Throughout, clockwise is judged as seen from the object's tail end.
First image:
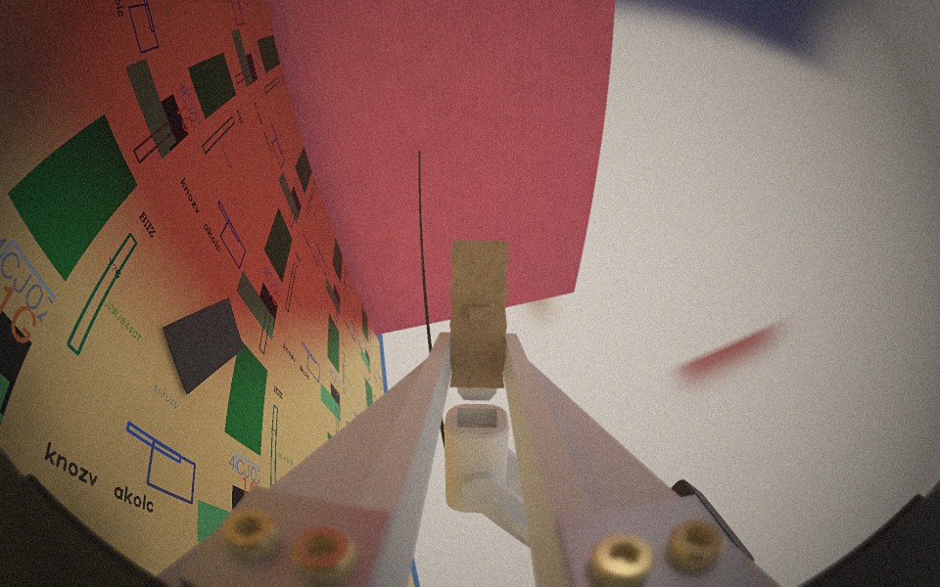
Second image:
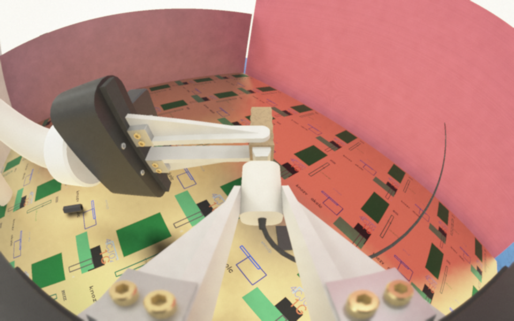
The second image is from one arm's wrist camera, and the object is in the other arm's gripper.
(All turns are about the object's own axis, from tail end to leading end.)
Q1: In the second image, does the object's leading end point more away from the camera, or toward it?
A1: toward
